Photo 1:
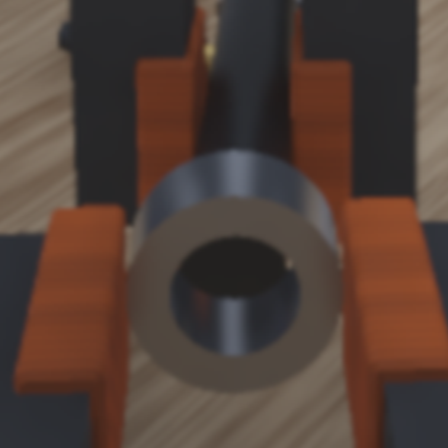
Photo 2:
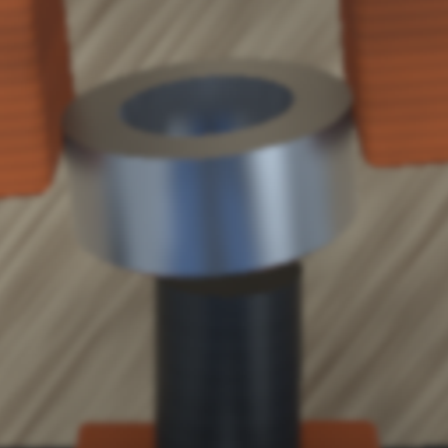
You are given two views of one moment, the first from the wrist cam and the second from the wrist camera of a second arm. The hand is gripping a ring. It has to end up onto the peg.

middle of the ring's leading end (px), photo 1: (234, 243)
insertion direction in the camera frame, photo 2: [0.00, 1.00, 0.09]
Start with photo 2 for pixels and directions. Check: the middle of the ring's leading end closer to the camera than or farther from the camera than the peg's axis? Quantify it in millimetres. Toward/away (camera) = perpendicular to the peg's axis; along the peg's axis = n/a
closer, 8.5 mm
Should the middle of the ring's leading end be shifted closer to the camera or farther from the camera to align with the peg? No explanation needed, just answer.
farther
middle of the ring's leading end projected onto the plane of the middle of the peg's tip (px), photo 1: (239, 195)
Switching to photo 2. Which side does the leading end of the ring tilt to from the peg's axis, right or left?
right
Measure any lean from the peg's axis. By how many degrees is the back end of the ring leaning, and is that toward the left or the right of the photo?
5°, toward the left.
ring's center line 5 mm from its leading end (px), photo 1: (234, 278)
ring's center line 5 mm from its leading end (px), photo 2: (209, 141)
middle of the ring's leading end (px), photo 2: (216, 213)
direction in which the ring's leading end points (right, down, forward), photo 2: [0.08, 0.98, 0.19]
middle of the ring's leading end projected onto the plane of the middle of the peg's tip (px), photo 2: (216, 315)
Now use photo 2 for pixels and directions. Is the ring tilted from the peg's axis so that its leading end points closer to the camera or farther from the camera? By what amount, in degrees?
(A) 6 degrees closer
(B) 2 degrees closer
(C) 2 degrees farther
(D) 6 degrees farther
D
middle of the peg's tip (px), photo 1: (232, 271)
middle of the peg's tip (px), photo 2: (228, 268)
